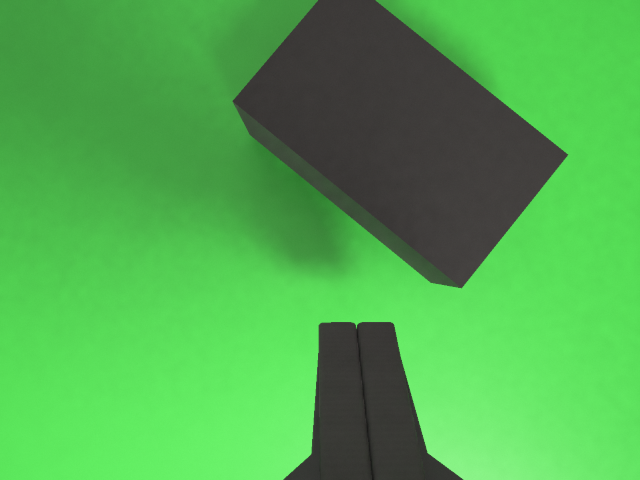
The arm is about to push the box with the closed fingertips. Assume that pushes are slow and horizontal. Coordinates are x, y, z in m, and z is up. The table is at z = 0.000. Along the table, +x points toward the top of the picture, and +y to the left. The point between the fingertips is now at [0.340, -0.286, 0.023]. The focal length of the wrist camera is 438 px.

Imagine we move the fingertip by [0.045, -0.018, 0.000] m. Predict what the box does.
It slides, and turns counterclockwise by about 30° (seen from above).

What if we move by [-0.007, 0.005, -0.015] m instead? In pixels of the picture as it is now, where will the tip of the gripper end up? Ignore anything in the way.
[334, 353]
